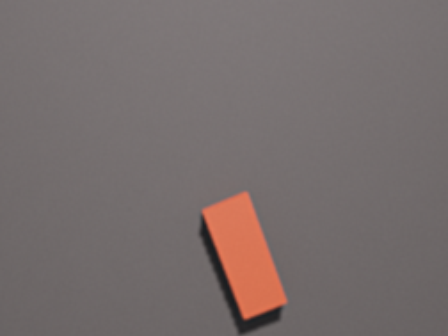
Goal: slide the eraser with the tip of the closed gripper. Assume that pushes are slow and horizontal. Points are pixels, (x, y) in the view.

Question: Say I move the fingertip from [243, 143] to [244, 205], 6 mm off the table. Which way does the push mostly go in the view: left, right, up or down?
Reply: down

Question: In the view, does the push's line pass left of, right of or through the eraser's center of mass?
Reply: Through it

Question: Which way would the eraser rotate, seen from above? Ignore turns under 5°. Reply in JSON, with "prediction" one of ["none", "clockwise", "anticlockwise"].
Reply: {"prediction": "none"}
